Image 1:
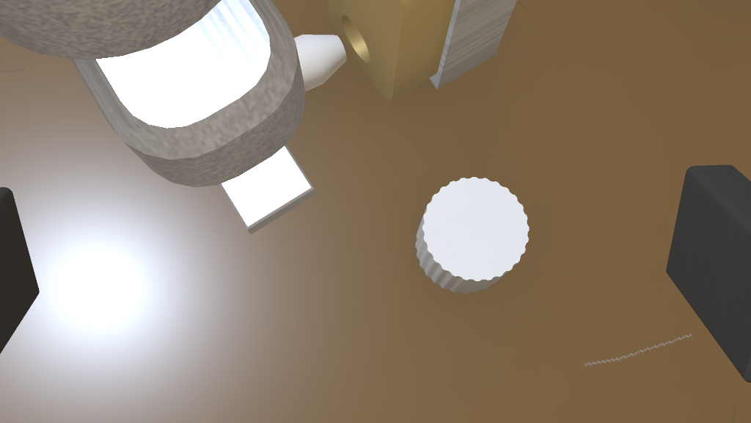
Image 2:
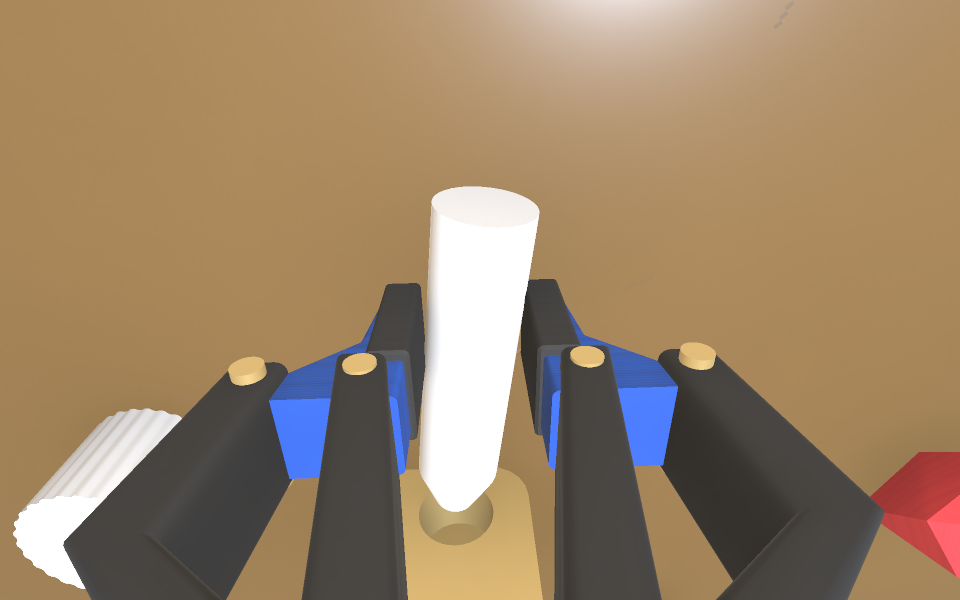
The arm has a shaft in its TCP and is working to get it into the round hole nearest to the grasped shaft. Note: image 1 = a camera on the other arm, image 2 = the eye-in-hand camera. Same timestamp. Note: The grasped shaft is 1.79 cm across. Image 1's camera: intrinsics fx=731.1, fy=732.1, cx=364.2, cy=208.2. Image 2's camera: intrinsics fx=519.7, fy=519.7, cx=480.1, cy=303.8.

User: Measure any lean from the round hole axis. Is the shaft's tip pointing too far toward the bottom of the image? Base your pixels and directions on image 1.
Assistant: Yes
